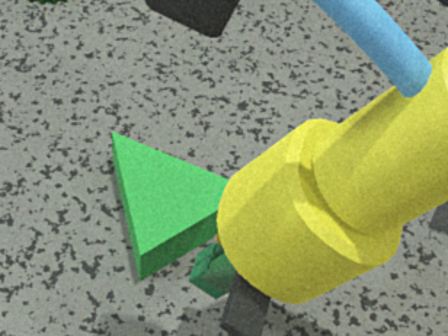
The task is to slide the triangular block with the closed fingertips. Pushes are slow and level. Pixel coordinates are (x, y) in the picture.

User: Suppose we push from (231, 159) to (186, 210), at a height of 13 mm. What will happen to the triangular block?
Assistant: It slides, and turns clockwise by about 35° (seen from above).
